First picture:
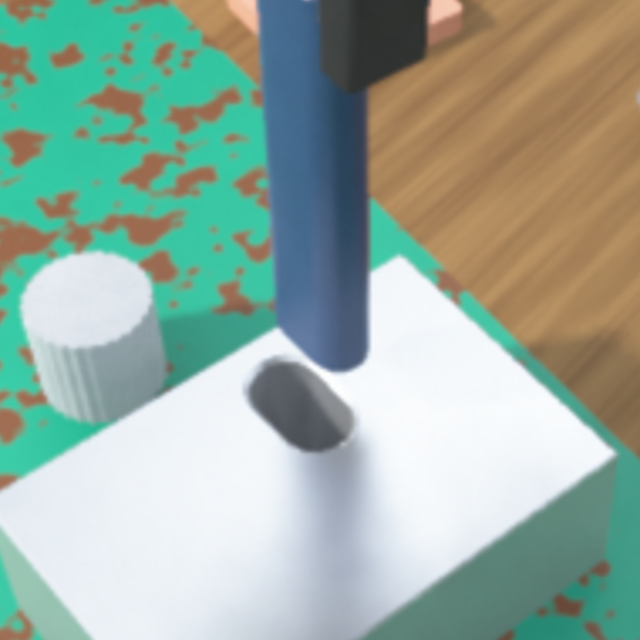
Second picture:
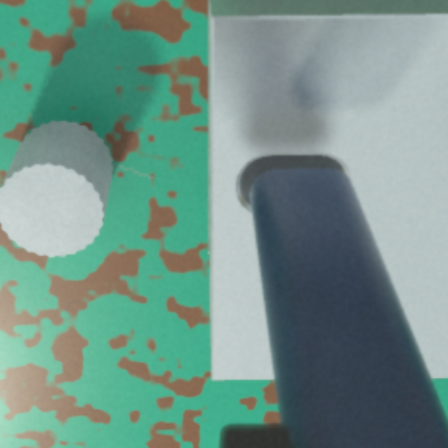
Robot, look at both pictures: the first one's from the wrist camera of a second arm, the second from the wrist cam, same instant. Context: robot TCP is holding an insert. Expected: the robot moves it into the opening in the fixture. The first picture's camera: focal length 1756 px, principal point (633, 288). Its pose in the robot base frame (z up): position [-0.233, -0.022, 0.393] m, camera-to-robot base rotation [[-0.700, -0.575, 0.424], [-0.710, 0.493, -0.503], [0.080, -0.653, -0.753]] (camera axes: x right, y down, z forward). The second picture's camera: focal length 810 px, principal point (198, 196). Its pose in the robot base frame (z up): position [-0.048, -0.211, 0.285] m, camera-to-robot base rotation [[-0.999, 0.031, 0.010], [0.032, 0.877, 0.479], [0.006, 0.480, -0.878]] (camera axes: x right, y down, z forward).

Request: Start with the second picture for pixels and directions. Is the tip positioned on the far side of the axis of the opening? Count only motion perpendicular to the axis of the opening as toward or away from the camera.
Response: no

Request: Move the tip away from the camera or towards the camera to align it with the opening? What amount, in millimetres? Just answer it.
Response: 5.9 mm away

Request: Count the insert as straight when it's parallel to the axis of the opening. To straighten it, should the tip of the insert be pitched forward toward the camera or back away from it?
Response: The tip should be pitched forward toward the camera.

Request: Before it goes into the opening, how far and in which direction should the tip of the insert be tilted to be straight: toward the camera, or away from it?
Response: 2° toward the camera

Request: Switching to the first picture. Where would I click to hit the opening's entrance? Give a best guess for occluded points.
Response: (301, 402)

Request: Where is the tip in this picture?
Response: (322, 337)

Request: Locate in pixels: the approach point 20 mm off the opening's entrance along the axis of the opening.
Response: (294, 333)

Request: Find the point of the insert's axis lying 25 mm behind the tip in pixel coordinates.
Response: (319, 240)

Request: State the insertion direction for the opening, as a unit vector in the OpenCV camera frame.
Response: [-0.08, 0.65, 0.75]

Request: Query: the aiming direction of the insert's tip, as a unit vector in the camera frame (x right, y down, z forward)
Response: [-0.11, 0.67, 0.73]

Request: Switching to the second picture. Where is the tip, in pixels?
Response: (301, 191)

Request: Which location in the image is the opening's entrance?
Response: (293, 185)

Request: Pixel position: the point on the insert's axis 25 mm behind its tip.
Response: (318, 257)

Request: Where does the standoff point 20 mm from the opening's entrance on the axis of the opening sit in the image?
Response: (305, 234)

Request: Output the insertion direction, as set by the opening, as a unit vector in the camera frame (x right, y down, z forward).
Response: [-0.01, -0.48, 0.88]

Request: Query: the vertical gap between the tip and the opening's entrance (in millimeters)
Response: 13.8

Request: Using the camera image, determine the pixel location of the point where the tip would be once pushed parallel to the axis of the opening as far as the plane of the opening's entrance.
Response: (293, 160)

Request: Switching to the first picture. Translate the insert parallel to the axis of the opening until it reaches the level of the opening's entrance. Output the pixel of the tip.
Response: (326, 384)

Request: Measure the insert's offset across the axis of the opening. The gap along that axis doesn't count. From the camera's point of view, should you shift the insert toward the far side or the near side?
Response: The near side

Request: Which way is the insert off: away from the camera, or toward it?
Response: away
